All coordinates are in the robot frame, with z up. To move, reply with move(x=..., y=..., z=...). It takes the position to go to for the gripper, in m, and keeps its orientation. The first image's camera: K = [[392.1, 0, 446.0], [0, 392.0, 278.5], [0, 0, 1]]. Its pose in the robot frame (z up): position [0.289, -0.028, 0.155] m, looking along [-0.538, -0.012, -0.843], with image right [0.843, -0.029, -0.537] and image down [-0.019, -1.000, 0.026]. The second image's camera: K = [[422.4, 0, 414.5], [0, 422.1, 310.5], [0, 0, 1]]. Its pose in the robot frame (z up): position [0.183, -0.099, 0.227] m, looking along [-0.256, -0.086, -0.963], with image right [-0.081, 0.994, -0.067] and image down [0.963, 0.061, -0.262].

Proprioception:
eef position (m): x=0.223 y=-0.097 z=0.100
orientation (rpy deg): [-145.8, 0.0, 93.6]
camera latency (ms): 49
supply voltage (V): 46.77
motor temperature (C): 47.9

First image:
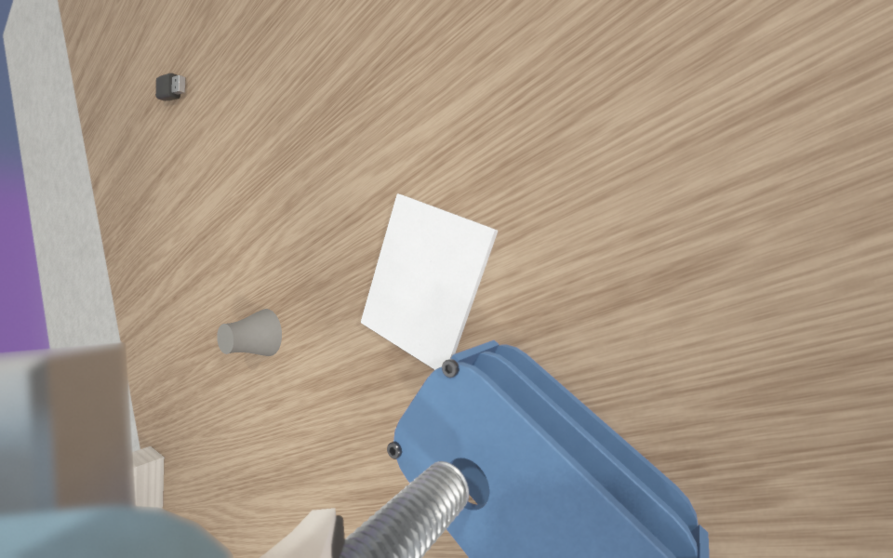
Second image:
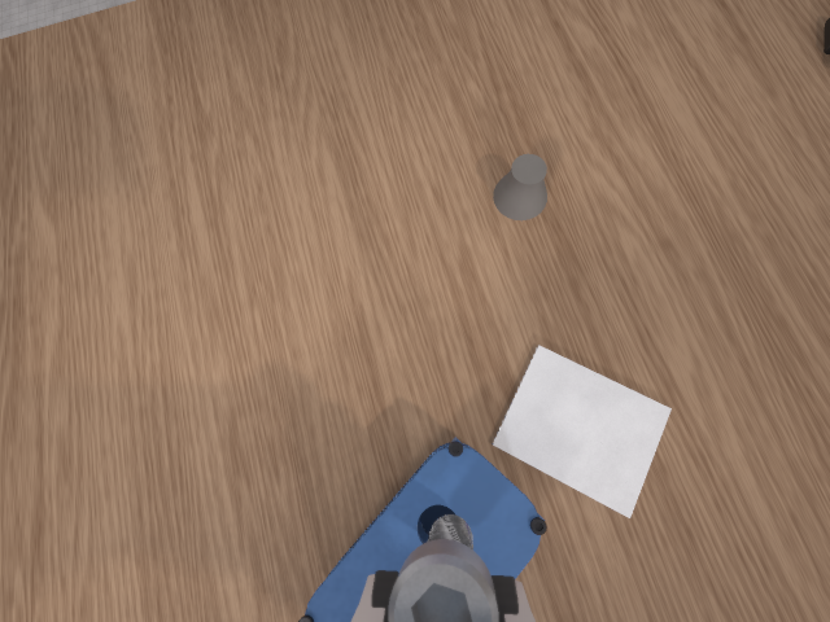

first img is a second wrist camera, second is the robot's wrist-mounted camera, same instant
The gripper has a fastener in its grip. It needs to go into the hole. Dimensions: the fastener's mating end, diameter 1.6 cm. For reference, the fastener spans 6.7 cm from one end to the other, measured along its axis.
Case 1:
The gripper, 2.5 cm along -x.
move(x=0.198, y=-0.097, z=0.100)
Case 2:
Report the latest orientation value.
[-145.8, 0.0, 93.6]
